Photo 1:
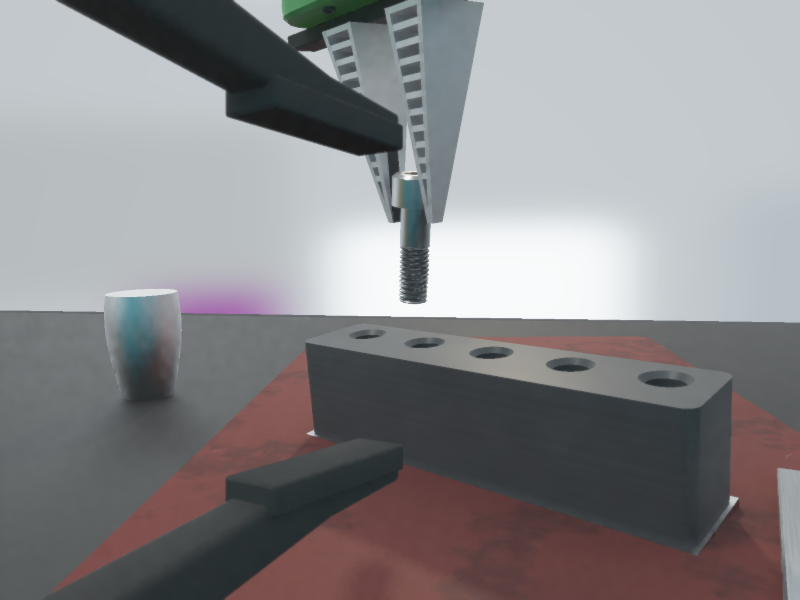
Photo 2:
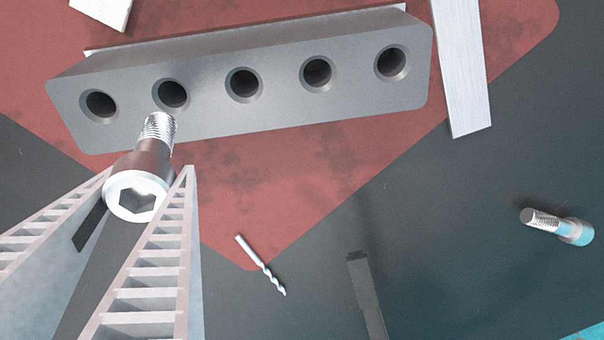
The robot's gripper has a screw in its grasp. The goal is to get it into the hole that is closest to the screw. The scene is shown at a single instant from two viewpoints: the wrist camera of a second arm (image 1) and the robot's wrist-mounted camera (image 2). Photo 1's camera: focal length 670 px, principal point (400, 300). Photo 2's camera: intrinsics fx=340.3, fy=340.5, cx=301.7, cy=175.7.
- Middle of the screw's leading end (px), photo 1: (413, 300)
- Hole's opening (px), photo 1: (424, 342)
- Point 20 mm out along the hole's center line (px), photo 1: (421, 294)
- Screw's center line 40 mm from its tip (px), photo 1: (416, 198)
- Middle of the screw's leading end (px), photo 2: (162, 124)
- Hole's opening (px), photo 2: (171, 96)
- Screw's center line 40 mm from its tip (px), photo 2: (143, 181)
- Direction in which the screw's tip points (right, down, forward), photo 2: [-0.19, -0.55, 0.81]
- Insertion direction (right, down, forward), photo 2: [-0.05, -0.57, 0.82]
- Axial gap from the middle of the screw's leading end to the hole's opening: 18.4 mm
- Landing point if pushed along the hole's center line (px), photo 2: (173, 106)
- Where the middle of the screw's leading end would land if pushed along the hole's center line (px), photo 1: (416, 345)
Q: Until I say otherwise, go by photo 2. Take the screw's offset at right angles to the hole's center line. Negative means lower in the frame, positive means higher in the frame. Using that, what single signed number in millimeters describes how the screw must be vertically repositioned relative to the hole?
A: +4.6 mm
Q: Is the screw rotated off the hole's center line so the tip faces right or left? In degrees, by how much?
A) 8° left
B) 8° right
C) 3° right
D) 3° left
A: A
